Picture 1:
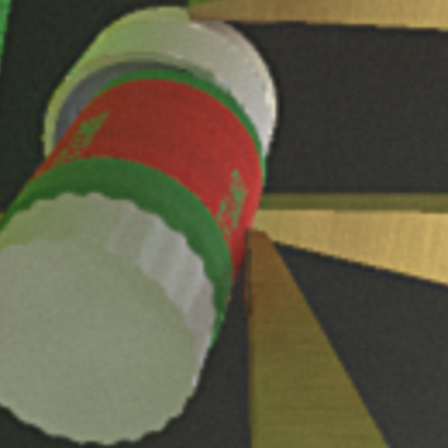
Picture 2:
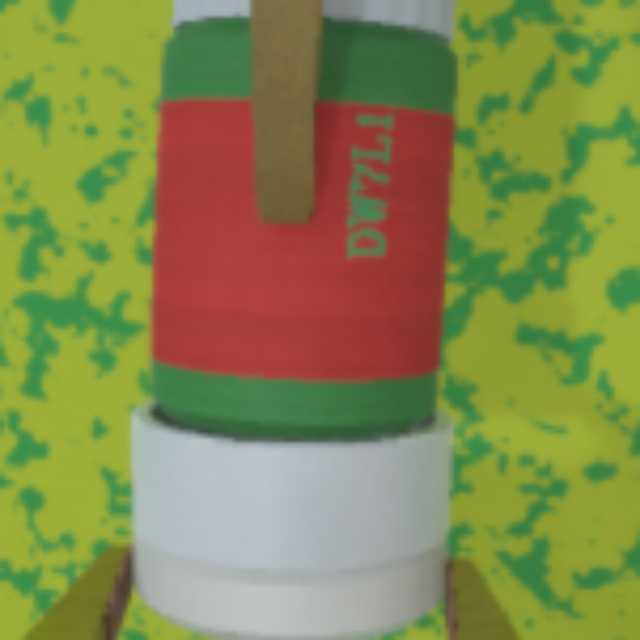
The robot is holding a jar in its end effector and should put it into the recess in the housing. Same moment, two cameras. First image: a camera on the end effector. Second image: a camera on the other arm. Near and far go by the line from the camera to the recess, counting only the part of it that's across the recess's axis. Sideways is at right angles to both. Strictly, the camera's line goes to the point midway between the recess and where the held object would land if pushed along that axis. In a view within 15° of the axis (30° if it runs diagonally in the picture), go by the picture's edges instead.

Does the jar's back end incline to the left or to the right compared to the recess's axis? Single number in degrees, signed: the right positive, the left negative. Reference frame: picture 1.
-1
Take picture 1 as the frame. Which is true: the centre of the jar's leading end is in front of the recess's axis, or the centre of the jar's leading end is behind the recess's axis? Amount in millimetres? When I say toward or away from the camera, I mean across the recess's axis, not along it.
1.5 mm in front
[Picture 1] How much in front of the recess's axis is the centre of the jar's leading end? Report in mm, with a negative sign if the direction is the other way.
1.5
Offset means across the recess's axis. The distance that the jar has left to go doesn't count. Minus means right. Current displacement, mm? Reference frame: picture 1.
-3.5 mm
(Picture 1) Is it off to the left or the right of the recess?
right
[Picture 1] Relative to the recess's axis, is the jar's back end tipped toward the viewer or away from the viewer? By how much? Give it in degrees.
1° toward
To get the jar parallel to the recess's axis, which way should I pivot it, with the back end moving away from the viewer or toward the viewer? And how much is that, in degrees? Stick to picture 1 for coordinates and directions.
1° away
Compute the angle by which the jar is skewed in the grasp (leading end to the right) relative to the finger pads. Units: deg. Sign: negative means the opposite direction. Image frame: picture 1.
10
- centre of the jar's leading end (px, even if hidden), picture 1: (169, 156)
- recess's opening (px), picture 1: (149, 153)
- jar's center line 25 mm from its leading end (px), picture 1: (135, 225)
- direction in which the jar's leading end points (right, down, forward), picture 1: [0.20, -0.44, 0.87]
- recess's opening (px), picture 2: (293, 411)
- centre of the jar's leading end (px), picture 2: (292, 413)
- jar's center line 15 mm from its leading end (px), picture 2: (298, 289)
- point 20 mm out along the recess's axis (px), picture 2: (297, 250)
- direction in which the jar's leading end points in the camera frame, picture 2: [-0.06, 0.97, 0.24]
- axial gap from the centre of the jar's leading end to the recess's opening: 0.5 mm
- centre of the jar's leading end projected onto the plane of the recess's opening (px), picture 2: (292, 417)
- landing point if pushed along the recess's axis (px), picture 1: (170, 155)
